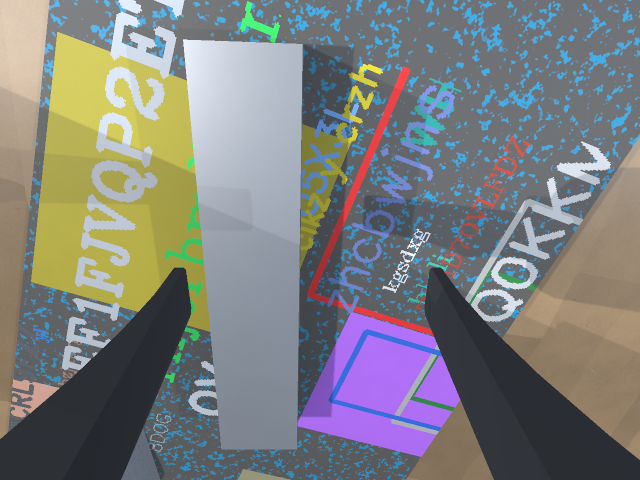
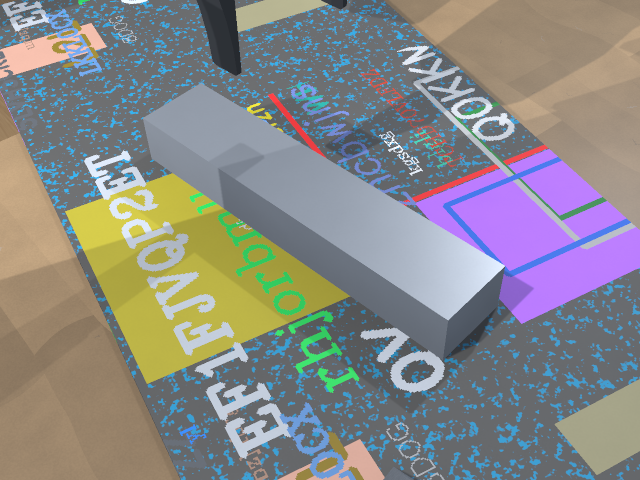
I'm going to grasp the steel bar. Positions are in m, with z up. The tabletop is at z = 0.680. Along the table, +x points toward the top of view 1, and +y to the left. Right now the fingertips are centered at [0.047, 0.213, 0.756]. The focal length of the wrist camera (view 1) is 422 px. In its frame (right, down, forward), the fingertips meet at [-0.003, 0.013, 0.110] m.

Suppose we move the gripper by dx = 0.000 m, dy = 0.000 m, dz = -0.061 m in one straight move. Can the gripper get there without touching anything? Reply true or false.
false

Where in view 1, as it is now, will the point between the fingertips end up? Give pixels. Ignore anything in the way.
[308, 206]

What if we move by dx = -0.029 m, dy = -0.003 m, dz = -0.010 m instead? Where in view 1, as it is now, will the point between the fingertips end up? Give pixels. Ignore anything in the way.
[318, 352]

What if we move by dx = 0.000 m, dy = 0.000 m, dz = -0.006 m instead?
[308, 276]

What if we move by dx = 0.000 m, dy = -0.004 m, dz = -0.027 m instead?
[322, 244]

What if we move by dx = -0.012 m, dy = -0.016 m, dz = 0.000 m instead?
[367, 326]
